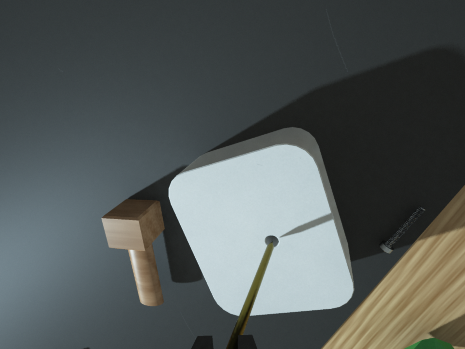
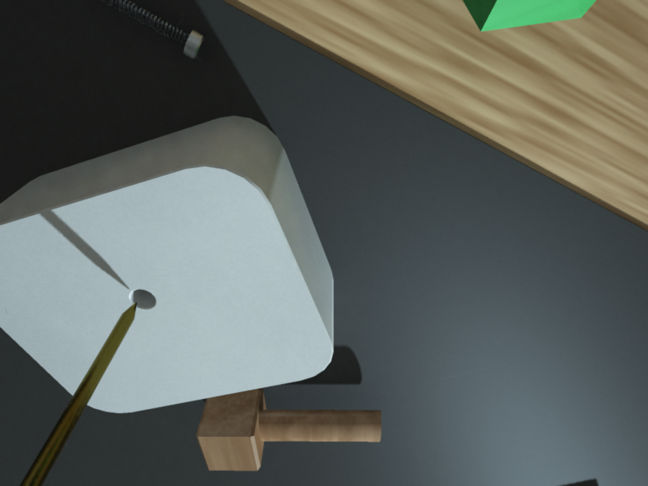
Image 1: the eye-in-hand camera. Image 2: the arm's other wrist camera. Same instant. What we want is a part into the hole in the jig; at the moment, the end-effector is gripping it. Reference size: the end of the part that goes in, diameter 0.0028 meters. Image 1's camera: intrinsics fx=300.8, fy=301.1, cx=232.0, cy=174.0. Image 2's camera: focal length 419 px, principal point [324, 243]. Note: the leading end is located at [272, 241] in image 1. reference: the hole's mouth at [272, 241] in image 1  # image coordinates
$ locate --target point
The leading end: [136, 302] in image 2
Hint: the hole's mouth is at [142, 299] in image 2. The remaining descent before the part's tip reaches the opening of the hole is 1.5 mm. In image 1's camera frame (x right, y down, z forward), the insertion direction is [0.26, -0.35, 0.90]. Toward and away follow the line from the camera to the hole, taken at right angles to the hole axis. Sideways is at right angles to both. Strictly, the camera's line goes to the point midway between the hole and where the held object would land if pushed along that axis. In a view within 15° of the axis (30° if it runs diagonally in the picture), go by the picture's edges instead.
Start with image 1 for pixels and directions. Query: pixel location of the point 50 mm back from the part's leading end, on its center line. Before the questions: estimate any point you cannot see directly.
[233, 344]

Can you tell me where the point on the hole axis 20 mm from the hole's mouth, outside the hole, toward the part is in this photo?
[263, 273]

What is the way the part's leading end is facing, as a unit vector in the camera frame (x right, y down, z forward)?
[0.31, -0.31, 0.90]

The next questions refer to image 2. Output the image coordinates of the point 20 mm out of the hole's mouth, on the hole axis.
[101, 373]

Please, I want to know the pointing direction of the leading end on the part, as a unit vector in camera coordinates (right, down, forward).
[0.06, -0.61, 0.79]

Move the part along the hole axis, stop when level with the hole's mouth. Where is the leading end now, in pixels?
[138, 298]

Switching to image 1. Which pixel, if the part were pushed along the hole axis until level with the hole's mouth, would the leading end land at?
[272, 239]

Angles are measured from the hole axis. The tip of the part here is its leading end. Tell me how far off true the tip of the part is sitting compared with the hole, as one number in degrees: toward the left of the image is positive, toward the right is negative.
-3°

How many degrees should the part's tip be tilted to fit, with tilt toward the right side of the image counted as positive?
-3°

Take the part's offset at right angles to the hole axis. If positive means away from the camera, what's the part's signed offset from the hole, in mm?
-1 mm

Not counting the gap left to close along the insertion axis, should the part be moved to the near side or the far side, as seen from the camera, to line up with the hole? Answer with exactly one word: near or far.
far

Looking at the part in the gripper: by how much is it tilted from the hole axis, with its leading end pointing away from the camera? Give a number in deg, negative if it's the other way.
2

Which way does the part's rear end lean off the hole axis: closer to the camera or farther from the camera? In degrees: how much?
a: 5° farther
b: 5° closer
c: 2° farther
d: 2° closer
d
